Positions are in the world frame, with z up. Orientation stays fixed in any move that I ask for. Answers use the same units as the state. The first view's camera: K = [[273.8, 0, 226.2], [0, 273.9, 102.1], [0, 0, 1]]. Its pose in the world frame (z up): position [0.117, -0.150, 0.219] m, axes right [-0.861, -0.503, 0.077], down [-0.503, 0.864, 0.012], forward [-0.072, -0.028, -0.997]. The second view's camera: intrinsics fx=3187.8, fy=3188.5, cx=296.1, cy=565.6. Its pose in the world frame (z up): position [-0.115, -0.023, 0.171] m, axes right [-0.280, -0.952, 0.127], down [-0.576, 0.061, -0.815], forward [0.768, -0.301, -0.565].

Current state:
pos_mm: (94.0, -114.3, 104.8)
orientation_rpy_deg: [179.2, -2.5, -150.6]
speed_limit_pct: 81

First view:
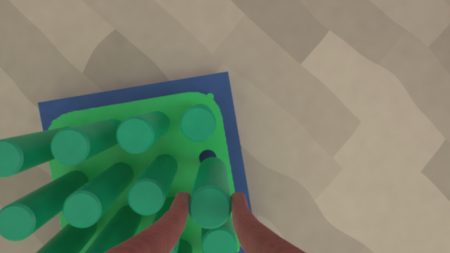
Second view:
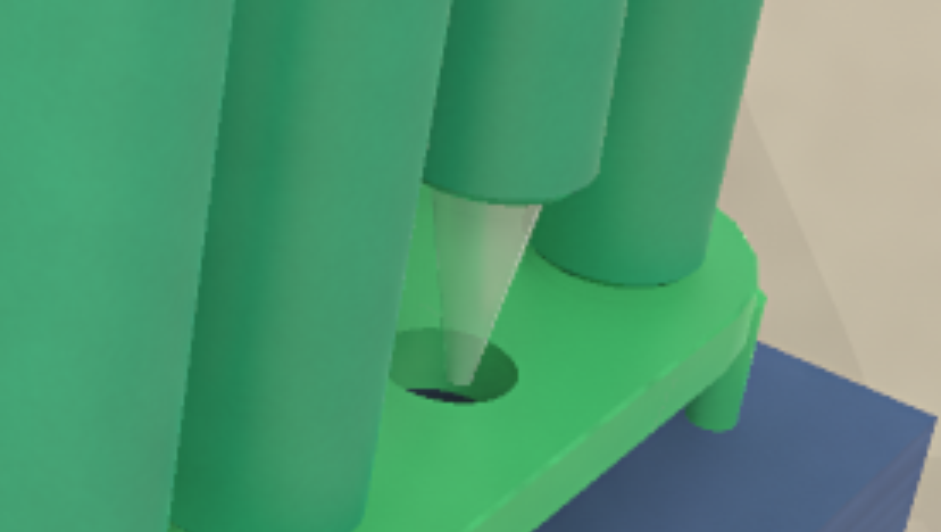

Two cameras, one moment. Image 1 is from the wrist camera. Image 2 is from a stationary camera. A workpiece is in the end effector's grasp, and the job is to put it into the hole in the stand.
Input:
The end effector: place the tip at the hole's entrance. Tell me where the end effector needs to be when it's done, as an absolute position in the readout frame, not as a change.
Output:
(98.7, -115.2, 103.1)
